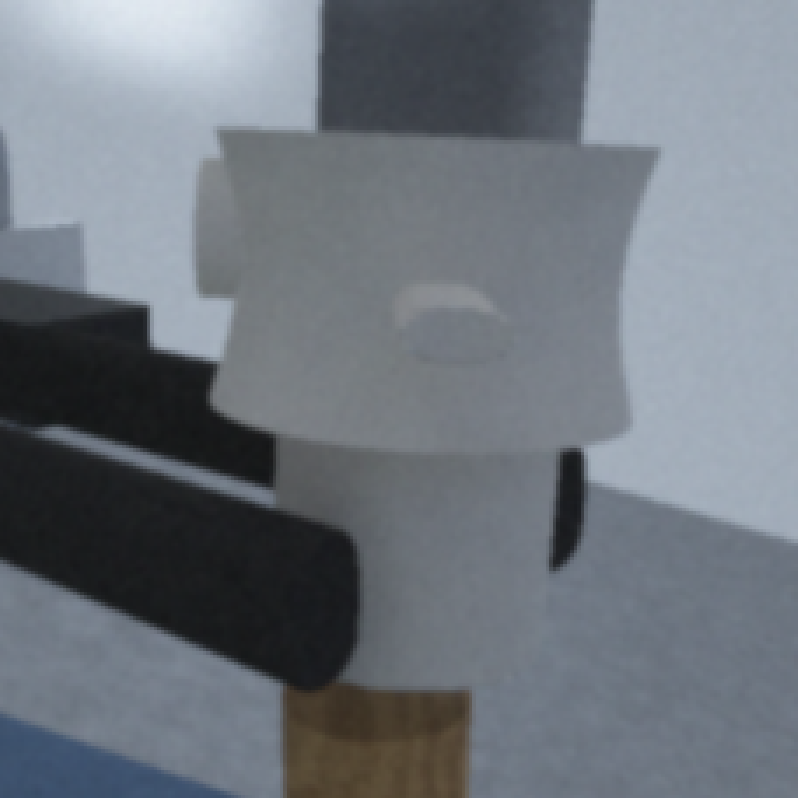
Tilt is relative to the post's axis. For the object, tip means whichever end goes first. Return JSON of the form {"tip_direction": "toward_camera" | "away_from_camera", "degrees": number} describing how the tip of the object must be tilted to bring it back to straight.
{"tip_direction": "away_from_camera", "degrees": 3}
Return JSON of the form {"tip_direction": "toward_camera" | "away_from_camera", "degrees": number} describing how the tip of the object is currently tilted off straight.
{"tip_direction": "toward_camera", "degrees": 3}
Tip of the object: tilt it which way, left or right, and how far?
2° to the right
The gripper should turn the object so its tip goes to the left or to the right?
So the tip goes to the right.
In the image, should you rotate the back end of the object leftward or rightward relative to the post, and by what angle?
Leftward, 2°
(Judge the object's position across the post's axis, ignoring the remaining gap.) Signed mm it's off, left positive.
-2 mm
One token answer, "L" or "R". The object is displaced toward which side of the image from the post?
R
